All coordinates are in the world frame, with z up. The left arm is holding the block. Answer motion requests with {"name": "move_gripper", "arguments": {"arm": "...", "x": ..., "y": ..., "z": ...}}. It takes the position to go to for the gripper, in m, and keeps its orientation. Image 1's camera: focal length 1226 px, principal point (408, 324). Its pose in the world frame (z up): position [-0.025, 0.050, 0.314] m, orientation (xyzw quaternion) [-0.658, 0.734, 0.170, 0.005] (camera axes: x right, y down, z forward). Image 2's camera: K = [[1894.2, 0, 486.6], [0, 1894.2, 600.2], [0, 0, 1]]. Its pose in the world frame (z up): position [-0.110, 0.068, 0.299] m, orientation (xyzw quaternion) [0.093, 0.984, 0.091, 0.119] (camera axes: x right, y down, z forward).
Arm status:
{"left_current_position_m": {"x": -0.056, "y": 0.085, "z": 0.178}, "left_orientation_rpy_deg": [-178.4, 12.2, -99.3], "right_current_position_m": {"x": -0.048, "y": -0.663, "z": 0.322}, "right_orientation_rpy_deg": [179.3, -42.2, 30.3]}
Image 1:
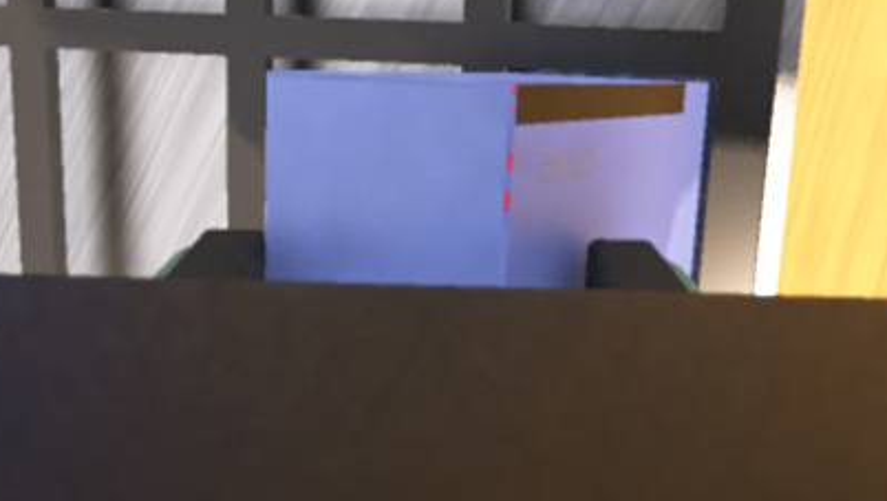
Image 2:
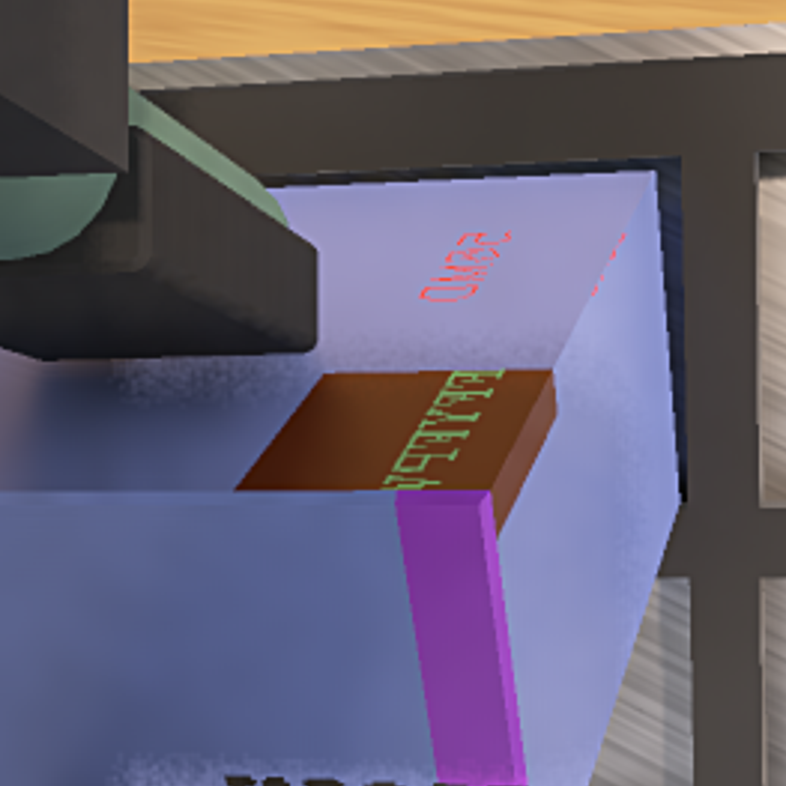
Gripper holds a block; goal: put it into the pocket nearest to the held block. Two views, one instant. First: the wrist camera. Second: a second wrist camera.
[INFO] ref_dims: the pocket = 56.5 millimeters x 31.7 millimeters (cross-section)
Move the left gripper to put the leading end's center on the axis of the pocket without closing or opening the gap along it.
{"name": "move_gripper", "arguments": {"arm": "left", "x": -0.056, "y": 0.085, "z": 0.178}}
